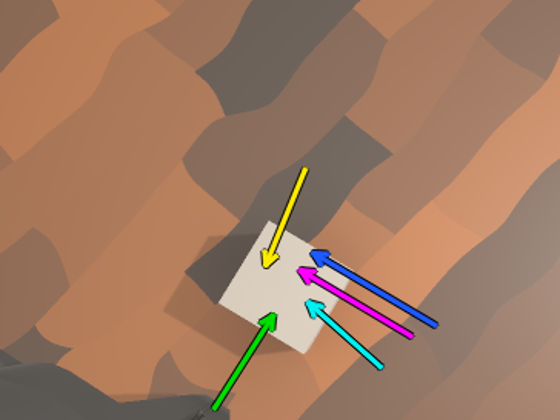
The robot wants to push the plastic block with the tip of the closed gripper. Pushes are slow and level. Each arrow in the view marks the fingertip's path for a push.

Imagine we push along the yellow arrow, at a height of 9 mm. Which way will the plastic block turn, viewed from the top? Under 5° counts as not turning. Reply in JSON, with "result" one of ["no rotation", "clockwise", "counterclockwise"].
{"result": "counterclockwise"}
